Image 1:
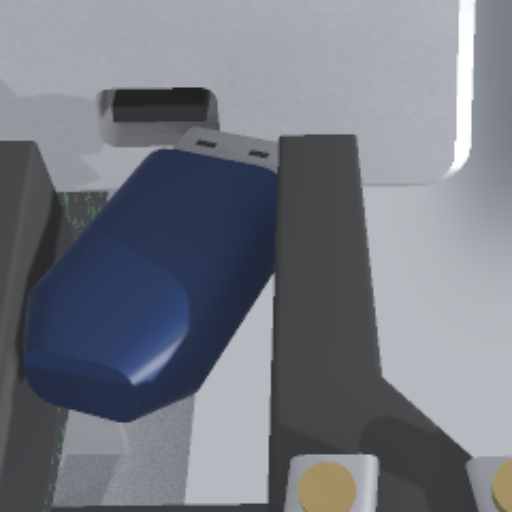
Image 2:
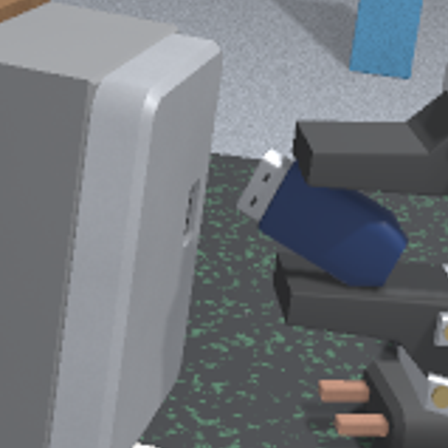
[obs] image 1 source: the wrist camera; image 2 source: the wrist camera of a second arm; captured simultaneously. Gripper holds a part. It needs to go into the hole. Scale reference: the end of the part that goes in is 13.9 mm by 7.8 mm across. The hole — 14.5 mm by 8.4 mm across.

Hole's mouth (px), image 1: [158, 117]
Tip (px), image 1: [246, 163]
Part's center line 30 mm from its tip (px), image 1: [112, 342]
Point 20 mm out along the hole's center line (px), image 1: [133, 224]
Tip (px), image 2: [252, 177]
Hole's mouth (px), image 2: [191, 212]
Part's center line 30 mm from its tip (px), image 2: [371, 249]
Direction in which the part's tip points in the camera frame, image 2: [-0.86, -0.50, 0.11]
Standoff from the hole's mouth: 13.0 mm
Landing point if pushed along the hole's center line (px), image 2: [195, 165]
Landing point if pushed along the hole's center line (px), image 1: [254, 98]

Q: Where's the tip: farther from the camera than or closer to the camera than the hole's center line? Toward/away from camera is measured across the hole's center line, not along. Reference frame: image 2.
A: Closer

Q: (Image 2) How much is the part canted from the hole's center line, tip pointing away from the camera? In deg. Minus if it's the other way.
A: -6

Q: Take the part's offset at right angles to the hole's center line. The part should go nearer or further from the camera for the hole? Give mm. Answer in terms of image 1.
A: Further, 5.1 mm.

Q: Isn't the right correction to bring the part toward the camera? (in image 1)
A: No
